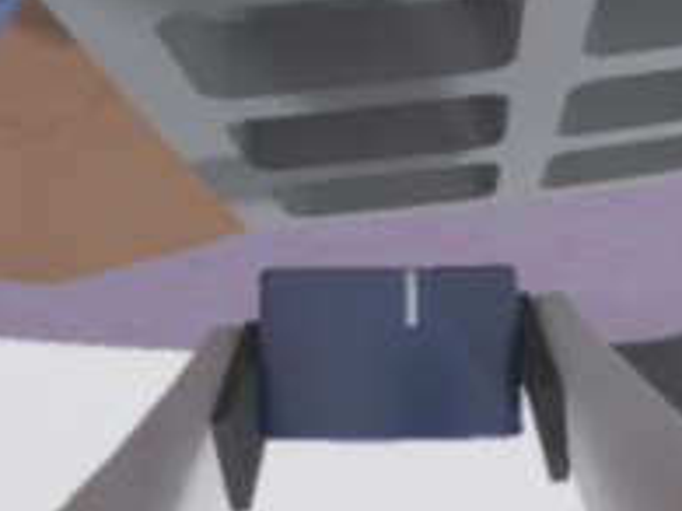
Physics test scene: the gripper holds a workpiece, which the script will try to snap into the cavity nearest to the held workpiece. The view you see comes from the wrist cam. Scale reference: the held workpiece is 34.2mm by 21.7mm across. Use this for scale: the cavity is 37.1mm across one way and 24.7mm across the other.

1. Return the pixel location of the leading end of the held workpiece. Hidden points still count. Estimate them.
x=391, y=275
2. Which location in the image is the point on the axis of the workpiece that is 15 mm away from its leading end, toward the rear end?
x=393, y=381
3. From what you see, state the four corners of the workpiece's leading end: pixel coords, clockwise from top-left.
x=260, y=268, x=513, y=264, x=505, y=278, x=286, y=282
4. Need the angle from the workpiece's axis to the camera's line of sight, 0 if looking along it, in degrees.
84 degrees
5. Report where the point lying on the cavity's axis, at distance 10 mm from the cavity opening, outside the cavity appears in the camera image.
x=379, y=207
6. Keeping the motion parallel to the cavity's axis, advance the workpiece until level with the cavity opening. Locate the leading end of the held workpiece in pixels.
x=378, y=156
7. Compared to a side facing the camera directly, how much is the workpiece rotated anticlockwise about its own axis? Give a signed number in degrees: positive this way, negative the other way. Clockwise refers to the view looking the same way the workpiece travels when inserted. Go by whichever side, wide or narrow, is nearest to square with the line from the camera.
3
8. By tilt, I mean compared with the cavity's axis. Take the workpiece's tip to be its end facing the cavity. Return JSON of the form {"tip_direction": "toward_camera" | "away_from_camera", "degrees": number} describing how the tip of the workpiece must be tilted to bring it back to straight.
{"tip_direction": "away_from_camera", "degrees": 4}
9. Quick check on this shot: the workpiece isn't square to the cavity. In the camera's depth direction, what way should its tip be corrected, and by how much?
Away from the camera, 4°
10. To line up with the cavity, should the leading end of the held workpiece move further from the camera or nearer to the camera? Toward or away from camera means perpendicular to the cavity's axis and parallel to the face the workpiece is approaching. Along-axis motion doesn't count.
nearer
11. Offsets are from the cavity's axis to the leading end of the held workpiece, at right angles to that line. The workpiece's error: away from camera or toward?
Away from the camera.
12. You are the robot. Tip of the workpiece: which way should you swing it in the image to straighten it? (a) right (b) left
b
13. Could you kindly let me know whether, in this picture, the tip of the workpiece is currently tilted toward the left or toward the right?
The tip is tilted toward the right.
